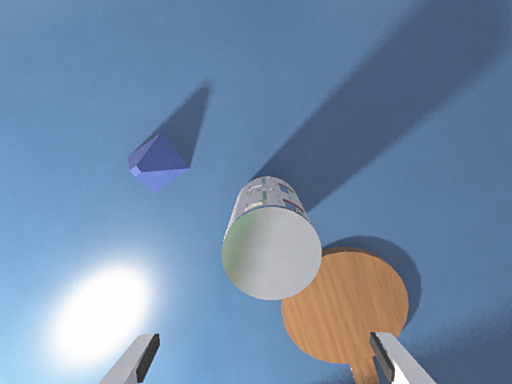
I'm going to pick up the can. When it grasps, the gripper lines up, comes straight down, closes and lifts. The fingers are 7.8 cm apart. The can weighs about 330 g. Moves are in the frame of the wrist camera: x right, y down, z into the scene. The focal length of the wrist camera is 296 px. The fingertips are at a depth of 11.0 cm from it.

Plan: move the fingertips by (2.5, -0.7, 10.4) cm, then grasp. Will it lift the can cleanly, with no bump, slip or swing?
No

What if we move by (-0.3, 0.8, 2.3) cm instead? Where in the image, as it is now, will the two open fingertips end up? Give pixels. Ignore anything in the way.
(170, 330) and (343, 329)

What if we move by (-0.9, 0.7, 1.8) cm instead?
(154, 334) and (333, 333)

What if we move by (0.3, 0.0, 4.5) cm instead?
(193, 296) and (341, 294)

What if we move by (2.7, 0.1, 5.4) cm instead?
(240, 292) and (381, 291)
